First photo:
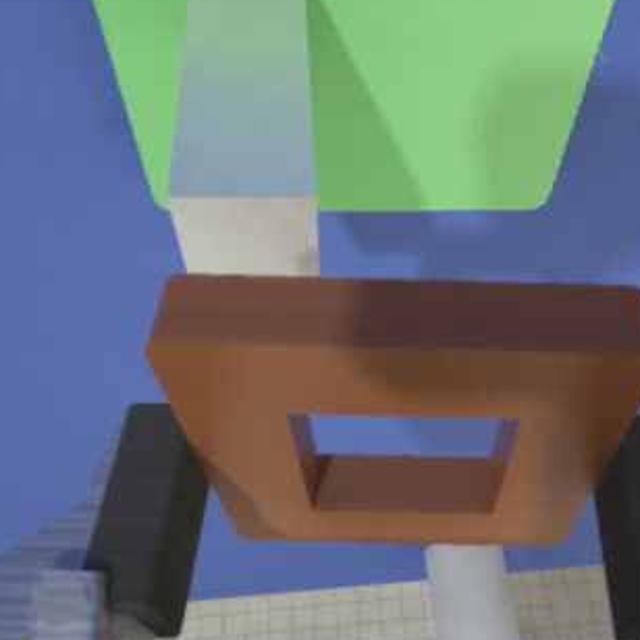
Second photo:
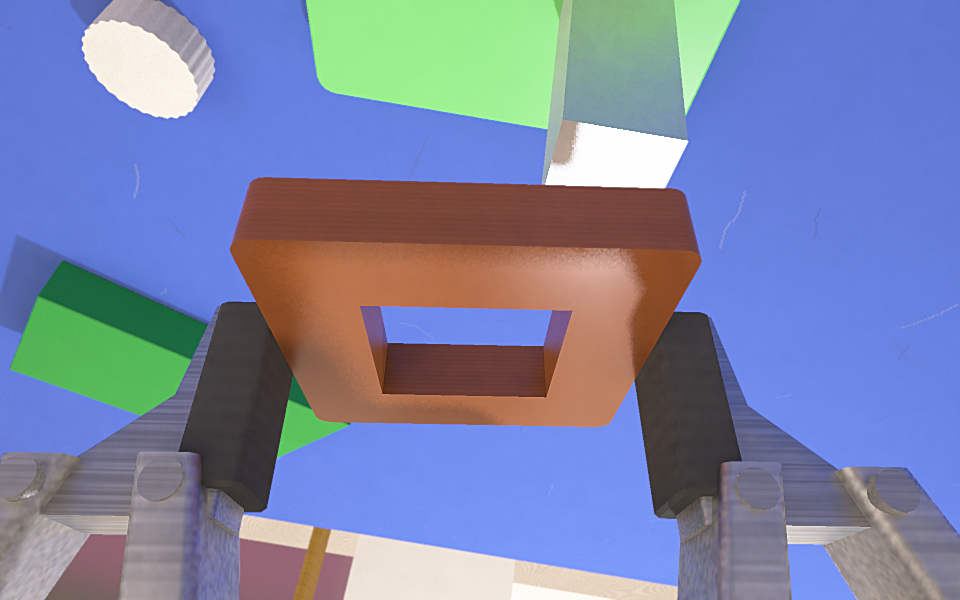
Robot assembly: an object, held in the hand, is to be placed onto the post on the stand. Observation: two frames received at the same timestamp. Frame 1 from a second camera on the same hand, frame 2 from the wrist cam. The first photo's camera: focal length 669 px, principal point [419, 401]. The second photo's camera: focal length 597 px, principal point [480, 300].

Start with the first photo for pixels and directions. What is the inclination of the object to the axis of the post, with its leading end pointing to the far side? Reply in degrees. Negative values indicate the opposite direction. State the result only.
+1
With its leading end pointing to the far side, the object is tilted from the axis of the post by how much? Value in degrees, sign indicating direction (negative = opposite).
+1
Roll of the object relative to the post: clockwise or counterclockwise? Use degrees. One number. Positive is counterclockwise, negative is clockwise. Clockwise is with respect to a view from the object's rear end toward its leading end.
+4
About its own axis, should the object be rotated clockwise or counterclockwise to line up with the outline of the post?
Clockwise
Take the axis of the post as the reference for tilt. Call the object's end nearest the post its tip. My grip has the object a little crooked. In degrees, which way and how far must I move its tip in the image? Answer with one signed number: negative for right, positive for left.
7°
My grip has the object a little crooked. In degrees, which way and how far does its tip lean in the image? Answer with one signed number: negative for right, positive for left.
-7°
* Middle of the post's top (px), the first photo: [250, 249]
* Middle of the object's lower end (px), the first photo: [404, 409]
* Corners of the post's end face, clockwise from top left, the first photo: [166, 197], [316, 197], [320, 292], [194, 295]
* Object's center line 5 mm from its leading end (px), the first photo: [403, 443]
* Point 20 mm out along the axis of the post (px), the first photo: [249, 361]
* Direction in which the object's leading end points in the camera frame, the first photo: [0.01, -0.84, 0.55]
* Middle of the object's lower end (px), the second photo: [466, 302]
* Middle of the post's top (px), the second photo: [607, 176]
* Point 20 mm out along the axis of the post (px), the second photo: [606, 270]
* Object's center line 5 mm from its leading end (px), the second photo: [466, 333]
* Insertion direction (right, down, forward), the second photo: [0.13, -0.81, 0.57]
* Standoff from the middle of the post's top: 2.90 cm
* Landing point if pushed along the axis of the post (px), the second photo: [491, 161]
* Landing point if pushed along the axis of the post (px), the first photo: [383, 243]
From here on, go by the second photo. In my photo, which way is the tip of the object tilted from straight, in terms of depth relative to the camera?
Toward the camera
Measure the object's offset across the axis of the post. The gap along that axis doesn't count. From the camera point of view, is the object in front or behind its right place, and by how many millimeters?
In front, 1.4 mm
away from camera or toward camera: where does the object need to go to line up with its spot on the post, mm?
away from camera, 1.4 mm
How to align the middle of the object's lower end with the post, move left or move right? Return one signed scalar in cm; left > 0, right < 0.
-1.95
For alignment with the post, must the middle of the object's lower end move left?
No
